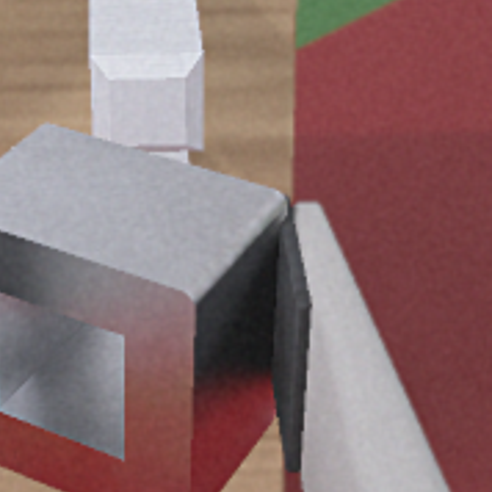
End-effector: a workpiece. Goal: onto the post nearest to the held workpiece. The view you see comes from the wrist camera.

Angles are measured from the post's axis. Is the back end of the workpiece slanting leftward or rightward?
It slants leftward.
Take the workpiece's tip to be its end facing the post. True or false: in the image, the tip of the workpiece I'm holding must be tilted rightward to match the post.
False
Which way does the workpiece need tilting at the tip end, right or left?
Left
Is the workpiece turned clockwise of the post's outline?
Yes.
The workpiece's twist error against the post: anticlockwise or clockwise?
The twist error is clockwise.
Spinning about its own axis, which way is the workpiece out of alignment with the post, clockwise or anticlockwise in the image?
It's out clockwise.
